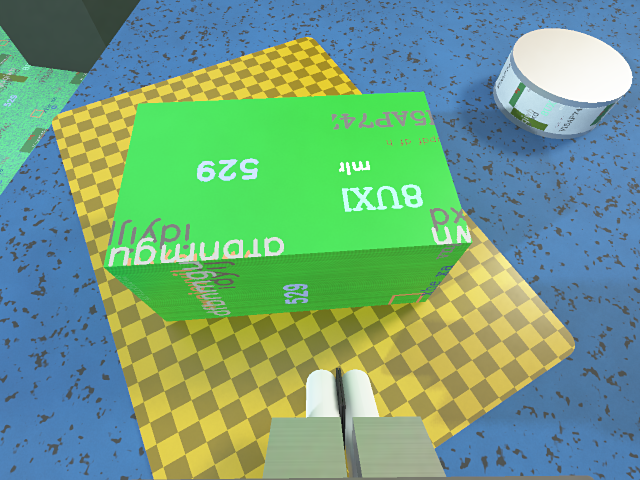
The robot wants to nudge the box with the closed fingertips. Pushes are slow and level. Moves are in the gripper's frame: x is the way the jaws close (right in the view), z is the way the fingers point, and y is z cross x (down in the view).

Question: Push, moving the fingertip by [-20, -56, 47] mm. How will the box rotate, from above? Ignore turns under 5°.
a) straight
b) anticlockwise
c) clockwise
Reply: a
